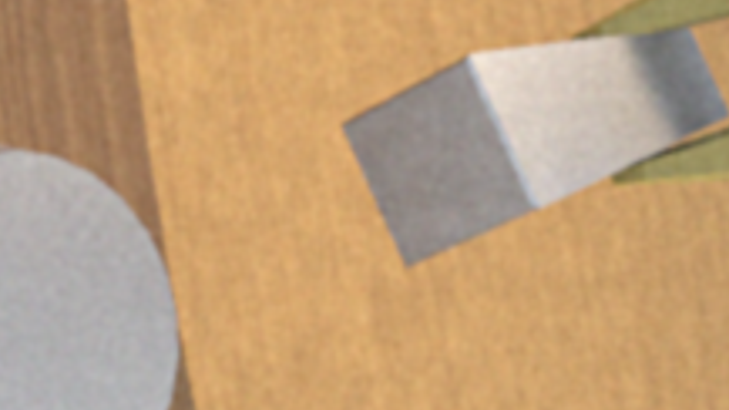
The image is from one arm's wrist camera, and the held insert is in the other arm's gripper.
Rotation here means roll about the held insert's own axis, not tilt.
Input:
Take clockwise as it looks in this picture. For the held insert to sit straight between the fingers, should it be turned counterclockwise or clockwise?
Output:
Clockwise
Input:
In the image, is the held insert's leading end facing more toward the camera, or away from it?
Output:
Toward
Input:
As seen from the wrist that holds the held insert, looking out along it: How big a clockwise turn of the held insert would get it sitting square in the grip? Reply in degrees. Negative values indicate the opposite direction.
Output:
-9
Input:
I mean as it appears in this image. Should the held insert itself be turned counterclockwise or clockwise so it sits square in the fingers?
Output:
Clockwise
